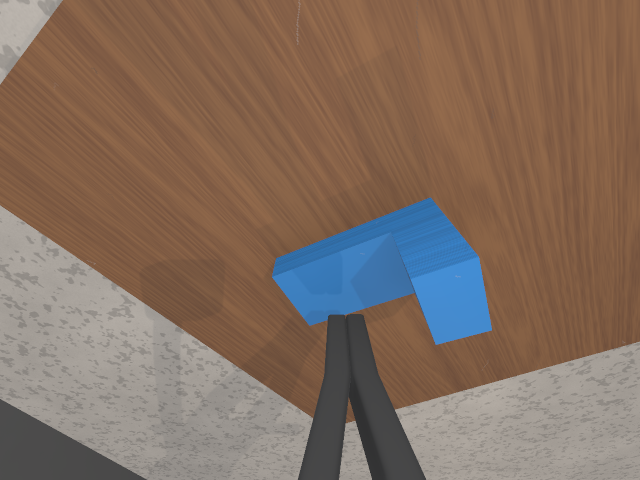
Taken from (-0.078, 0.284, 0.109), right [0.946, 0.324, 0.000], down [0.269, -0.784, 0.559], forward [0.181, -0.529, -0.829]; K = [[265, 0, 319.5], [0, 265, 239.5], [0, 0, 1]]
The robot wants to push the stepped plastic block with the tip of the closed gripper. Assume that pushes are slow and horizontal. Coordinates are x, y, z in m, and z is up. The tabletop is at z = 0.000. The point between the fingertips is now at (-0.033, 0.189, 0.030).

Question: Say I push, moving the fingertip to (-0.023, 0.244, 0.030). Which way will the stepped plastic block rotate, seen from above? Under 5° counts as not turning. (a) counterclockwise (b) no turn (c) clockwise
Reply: c
